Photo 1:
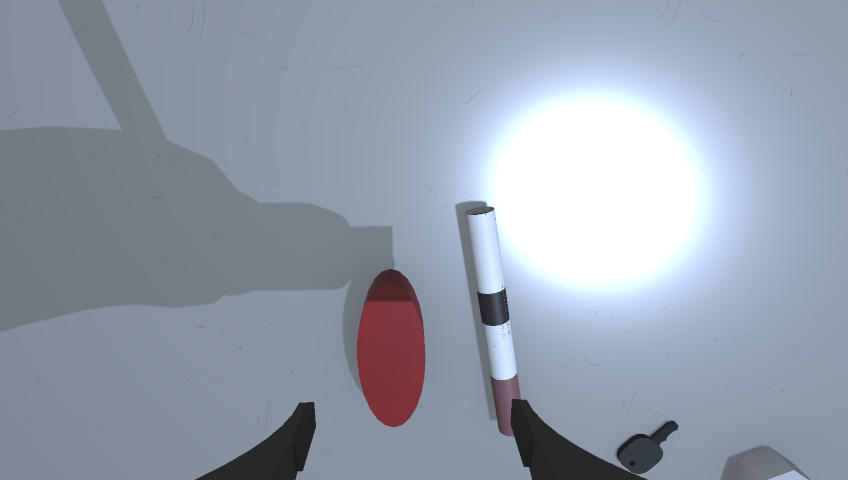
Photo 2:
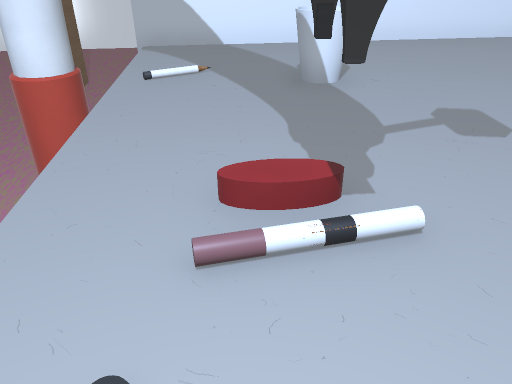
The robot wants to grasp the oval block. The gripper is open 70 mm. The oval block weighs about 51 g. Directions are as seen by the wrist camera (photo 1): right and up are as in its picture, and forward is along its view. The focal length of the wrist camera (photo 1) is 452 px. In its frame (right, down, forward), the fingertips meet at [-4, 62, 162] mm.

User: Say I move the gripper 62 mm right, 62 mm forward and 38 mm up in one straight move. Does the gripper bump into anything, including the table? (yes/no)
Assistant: no
